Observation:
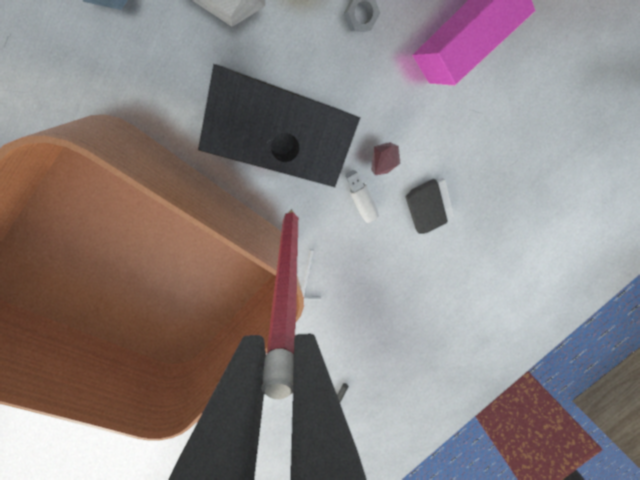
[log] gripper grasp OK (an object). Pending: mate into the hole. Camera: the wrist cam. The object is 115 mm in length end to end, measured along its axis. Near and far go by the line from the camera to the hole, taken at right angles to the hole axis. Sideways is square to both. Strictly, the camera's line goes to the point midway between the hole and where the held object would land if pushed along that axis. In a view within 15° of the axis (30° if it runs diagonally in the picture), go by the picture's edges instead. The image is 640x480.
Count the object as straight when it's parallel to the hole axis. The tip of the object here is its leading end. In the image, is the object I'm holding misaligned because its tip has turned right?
Yes
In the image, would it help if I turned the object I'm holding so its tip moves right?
No
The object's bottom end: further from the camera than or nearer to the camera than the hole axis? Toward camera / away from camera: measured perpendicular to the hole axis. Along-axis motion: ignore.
further
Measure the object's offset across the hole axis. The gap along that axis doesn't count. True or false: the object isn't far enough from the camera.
False
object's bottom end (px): (291, 209)
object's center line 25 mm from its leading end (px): (289, 230)
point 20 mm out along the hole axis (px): (290, 156)
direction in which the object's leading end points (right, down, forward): [-0.04, -0.51, 0.86]
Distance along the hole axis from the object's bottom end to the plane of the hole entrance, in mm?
Can't tell exactly when looking along the axis: about 0 to 6 mm. A side view would settle it.
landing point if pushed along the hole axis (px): (290, 208)
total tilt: 10.2°
